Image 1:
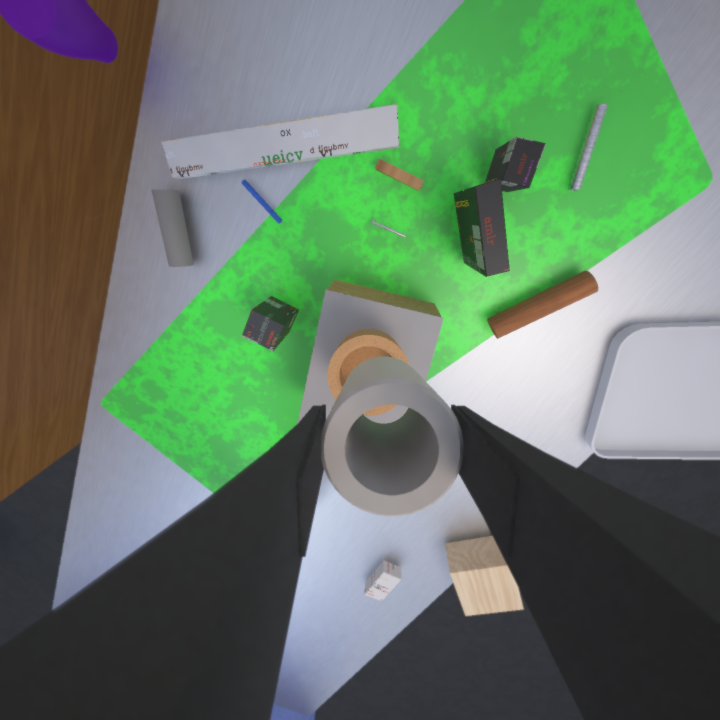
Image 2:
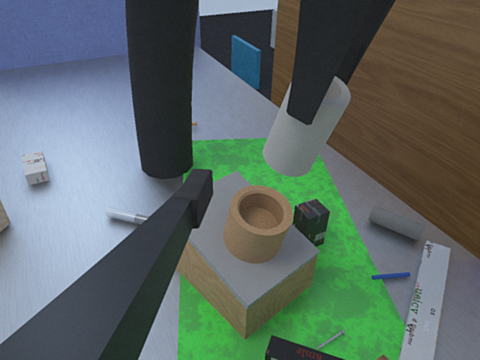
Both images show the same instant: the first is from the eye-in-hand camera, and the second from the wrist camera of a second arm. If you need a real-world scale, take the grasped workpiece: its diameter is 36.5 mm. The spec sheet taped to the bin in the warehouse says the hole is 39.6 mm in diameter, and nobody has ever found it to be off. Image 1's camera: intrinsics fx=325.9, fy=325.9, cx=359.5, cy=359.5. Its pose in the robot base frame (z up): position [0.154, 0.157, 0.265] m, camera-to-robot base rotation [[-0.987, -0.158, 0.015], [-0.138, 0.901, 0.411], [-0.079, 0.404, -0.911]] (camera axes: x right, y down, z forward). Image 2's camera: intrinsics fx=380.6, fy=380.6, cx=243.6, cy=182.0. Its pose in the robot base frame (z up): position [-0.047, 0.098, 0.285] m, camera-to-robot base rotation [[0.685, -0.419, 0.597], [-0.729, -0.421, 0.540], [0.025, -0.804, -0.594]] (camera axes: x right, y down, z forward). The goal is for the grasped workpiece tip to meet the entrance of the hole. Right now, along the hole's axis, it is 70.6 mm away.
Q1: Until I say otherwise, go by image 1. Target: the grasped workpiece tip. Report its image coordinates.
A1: [383, 397]
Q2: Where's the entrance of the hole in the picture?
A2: [368, 376]
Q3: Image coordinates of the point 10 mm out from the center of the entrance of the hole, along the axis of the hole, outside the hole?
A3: [368, 380]
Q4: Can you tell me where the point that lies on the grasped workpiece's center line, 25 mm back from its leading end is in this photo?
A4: [385, 412]
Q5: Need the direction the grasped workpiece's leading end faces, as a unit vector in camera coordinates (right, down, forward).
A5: [0.04, -0.10, 0.99]
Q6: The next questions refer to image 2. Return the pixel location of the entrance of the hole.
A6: [262, 208]
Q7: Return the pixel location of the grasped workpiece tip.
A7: [287, 157]
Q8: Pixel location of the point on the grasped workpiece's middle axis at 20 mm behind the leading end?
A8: [297, 137]
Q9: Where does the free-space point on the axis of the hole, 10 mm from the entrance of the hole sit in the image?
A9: [264, 201]
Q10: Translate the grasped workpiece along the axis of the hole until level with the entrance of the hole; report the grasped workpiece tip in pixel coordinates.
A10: [265, 217]
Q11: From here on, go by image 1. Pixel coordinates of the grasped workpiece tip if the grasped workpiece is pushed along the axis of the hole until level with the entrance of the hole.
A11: [378, 365]
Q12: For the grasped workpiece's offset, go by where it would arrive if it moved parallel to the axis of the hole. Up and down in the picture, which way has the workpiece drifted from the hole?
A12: Up
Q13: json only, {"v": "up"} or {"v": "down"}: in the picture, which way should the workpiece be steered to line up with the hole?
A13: {"v": "down"}
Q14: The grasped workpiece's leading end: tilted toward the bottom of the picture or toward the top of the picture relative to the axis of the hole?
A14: Down
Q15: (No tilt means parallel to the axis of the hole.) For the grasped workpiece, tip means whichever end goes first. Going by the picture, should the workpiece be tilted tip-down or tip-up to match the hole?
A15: tip-up
